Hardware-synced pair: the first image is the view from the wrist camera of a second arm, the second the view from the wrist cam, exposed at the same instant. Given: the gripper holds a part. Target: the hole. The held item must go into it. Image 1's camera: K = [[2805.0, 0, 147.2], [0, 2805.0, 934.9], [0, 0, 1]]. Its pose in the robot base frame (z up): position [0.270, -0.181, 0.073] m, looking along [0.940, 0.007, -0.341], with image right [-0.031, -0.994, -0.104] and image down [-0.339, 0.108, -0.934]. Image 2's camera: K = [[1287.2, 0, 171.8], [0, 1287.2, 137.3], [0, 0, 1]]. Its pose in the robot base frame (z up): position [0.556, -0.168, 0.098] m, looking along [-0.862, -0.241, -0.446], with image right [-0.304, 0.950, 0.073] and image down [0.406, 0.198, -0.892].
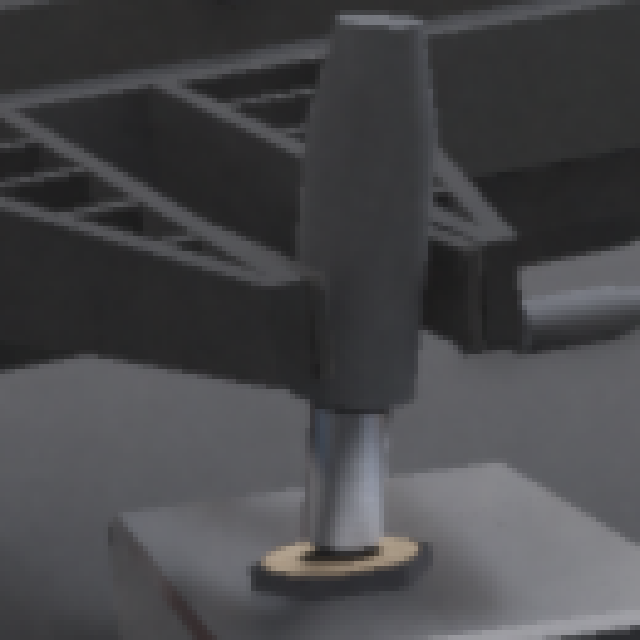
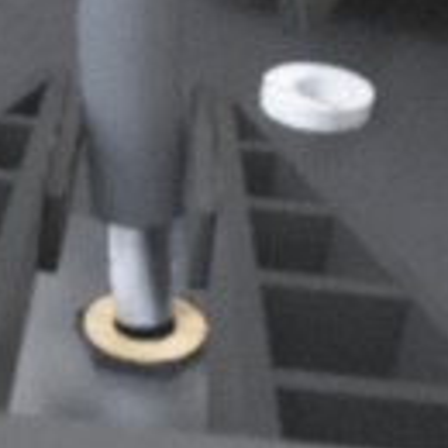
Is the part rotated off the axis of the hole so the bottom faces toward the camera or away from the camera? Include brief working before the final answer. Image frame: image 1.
If it were straight, the part would be seen about 78° from end-on
It's seen about 73° from end-on
Its top leans 78 - 73 = 5° toward the camera, so its bottom points away from the camera
Answer: away
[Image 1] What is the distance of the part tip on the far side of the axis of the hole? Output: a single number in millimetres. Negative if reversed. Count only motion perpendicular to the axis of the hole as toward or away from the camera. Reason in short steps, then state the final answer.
Image 1: bottom at [340, 548], hole at [340, 555]
Image 2: bottom at [145, 319], hole at [145, 324]
Let g be the gap along the axis, d the offset away from image 1's camera, and s the offset to the right in image 1
s ≈ 0.0 mm
In image 1 it looks 0.5 mm out along the axis: 0.98 g + 0.22 d = 0.5
In image 2 it looks 0.4 mm out along the axis: 0.82 g - 0.53 d + 0.2 s = 0.4
Solving: g = 0.5 mm, d = 0.0 mm
Answer: 0.0
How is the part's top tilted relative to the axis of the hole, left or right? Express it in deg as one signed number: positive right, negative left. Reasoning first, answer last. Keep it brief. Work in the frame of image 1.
Bottom at [340, 548]
30 mm back along its center line: [373, 104]
If it were straight, that would be at [303, 102]
The difference has a component of 69.6 px right
At about 15.3 px/mm, that's 69.6 / 15.3 = 4.5 mm
Its top leans asin(4.5 / 30) = 9° that way, so its bottom points left
Answer: 9
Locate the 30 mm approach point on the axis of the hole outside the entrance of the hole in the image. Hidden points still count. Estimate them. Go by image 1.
[304, 110]
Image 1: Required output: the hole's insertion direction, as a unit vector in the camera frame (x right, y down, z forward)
[0.10, 0.93, 0.34]
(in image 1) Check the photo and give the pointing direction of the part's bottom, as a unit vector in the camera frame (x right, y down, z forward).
[-0.04, 0.91, 0.42]
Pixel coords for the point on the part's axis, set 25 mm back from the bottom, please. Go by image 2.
[131, 54]
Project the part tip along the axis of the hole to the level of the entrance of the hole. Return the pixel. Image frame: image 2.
[145, 324]
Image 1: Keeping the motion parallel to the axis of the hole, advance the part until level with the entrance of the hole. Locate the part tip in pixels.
[340, 555]
